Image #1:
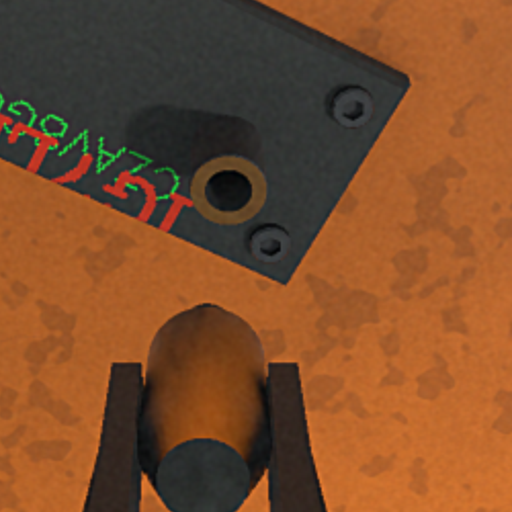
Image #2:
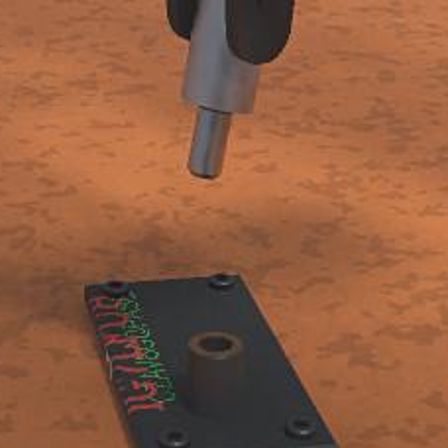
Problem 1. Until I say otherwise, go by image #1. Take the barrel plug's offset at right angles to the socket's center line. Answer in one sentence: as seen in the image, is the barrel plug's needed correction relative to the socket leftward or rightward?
Its needed correction is rightward.
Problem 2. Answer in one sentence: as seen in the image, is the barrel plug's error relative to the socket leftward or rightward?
Its error is leftward.
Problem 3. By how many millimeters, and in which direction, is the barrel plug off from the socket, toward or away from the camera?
1 mm away from the camera
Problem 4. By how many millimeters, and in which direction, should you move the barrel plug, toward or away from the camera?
1 mm toward the camera
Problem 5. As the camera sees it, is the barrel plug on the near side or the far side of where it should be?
the far side
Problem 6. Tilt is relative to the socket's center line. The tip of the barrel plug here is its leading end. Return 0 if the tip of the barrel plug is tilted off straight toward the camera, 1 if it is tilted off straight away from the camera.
1
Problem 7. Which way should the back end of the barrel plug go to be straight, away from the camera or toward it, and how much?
Away from the camera, 13.2 degrees.
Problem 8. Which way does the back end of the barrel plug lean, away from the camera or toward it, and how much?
Toward the camera, 13.2 degrees.
